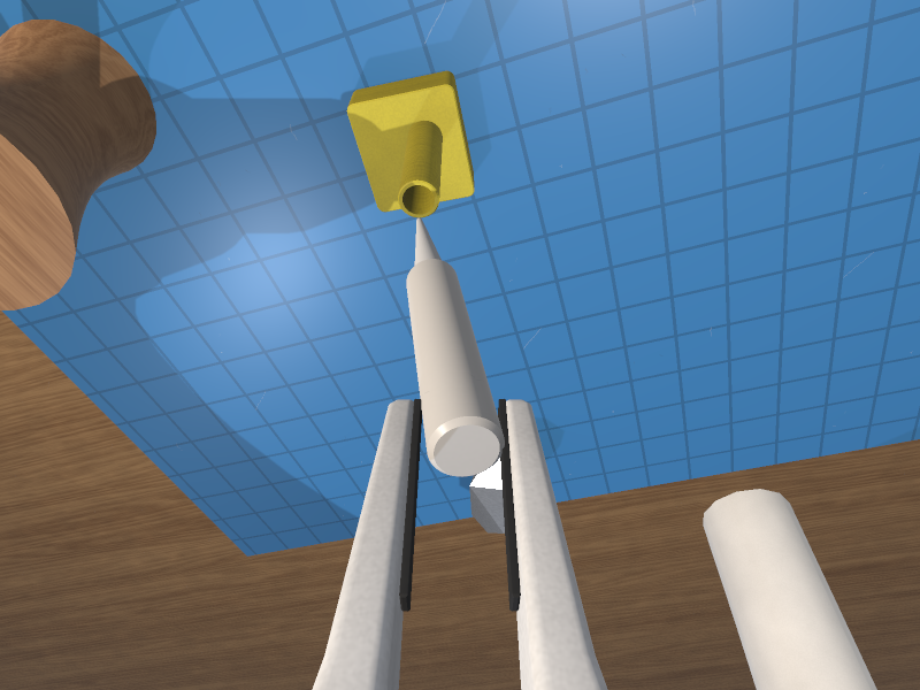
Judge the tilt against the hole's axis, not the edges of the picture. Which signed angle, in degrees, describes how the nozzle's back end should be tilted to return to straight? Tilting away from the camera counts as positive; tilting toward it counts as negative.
+10°

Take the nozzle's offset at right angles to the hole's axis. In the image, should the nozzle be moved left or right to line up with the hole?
Left

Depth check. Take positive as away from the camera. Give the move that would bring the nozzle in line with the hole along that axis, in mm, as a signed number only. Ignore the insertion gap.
-4.7

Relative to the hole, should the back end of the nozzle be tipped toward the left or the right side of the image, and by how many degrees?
Toward the left side, 6 degrees

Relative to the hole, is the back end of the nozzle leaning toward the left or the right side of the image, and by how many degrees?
Toward the right side, 6 degrees
